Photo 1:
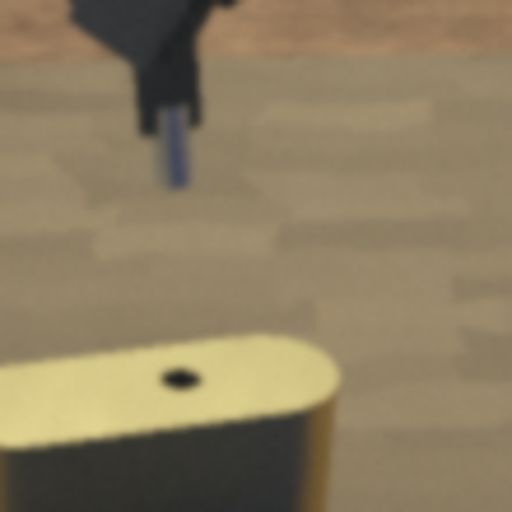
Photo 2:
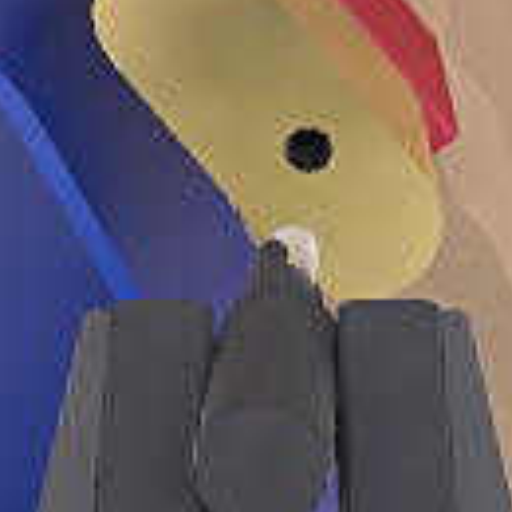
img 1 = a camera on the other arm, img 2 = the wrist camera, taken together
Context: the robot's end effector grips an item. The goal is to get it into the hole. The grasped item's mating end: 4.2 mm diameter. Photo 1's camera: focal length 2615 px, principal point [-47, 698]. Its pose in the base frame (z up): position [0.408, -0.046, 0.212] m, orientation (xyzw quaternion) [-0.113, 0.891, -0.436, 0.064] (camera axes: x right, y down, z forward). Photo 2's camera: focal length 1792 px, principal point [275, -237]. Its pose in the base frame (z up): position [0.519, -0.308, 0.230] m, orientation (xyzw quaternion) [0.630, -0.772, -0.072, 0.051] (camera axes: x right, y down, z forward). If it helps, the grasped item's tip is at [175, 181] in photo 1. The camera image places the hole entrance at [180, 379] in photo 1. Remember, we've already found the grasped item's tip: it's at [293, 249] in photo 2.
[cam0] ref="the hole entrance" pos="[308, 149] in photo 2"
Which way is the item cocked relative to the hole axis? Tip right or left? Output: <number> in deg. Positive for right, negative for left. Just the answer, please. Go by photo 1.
+6
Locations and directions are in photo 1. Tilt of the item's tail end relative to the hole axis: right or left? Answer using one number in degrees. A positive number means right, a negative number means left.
-6
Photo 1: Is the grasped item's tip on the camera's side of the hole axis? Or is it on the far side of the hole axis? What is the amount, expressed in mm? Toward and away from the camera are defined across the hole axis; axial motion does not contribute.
Camera's side, 0.9 mm
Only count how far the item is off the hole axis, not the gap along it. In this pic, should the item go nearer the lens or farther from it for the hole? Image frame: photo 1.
Farther
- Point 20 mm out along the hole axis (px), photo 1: [187, 217]
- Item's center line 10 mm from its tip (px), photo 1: [168, 93]
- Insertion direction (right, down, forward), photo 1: [0.02, 0.79, 0.61]
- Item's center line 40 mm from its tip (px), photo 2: [261, 469]
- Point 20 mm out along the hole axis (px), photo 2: [309, 237]
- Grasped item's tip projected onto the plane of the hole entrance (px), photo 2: [294, 139]
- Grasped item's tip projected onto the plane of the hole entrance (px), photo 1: [167, 383]
